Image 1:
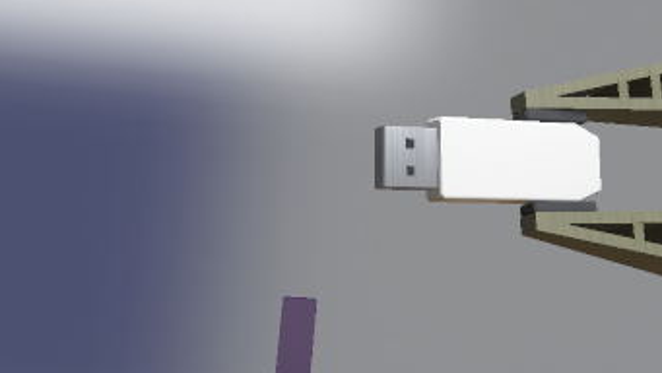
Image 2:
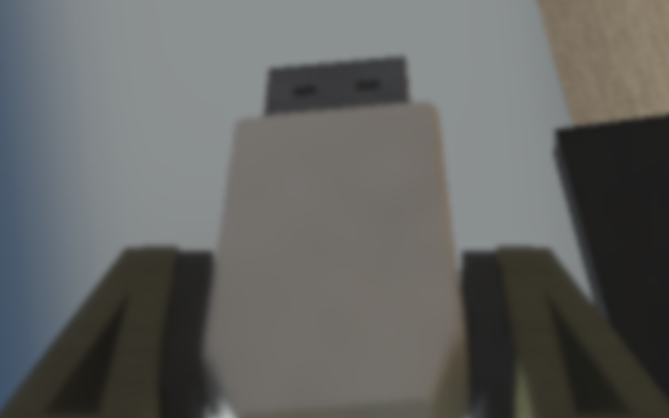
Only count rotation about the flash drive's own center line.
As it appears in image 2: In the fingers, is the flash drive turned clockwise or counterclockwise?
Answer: counterclockwise

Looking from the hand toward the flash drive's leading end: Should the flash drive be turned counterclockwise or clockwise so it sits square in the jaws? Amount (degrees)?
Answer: clockwise, 6 degrees

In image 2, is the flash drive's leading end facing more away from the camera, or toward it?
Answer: away
